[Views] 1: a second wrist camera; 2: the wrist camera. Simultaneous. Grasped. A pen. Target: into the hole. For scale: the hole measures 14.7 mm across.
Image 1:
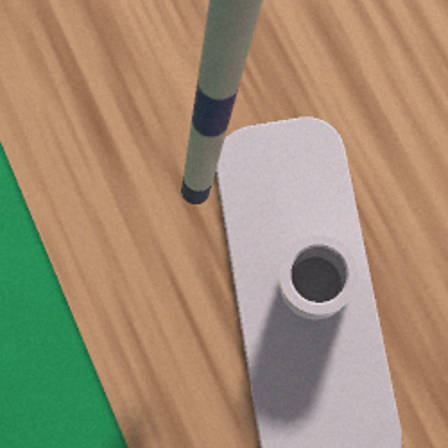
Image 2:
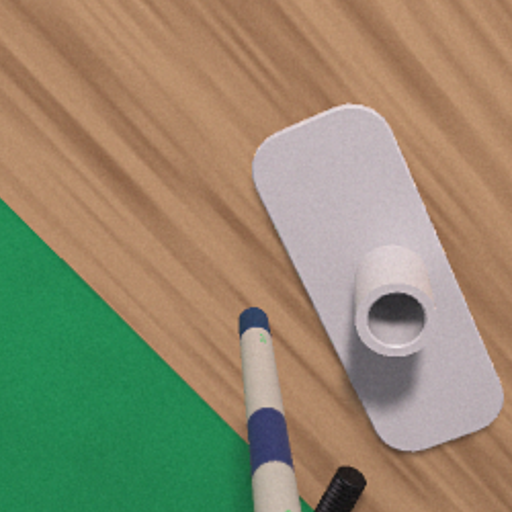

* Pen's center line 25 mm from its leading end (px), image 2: (258, 363)
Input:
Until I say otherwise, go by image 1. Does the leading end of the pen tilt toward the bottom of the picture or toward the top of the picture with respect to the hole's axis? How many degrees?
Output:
3° down
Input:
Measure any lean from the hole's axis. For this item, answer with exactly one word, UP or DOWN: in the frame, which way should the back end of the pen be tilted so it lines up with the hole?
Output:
DOWN
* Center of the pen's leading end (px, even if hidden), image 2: (253, 319)
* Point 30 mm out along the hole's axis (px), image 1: (324, 260)
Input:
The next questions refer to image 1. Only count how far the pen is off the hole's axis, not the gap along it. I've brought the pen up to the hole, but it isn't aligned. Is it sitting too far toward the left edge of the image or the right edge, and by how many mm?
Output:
The left edge, 31.0 mm
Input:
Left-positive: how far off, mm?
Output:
31.0 mm
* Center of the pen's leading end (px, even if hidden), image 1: (195, 191)
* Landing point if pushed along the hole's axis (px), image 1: (202, 207)
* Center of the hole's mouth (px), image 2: (396, 320)
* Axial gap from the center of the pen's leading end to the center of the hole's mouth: 20.2 mm
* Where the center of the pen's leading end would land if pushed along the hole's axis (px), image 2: (259, 283)
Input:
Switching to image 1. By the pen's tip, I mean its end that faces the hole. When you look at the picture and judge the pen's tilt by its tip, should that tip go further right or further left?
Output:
The tip should go further right.
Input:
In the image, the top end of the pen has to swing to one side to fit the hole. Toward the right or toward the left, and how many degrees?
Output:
Toward the left, 9°
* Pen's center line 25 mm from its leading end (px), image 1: (201, 162)
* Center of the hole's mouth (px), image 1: (318, 274)
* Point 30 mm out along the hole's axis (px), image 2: (403, 380)
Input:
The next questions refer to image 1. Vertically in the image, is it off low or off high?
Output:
High
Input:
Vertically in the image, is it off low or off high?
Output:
High
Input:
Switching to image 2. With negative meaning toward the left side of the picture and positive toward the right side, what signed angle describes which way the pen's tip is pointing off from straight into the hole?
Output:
-8°
